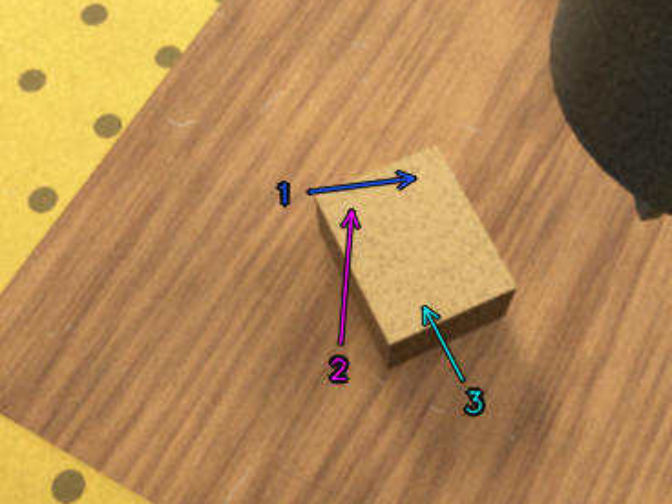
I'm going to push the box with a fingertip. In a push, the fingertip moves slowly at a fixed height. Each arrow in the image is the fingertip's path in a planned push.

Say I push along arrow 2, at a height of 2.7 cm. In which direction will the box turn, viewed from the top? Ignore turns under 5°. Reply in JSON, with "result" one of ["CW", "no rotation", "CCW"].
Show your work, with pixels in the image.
The push goes from [340, 343] to [351, 211].
In the image, it goes mostly up.
The center of mass is at [412, 257]. Projected to the push's height, it's at [413, 247].
The push's line passes left of the center of mass.
Pushing up, left of the center of mass, turns it clockwise.
Answer: {"result": "CW"}
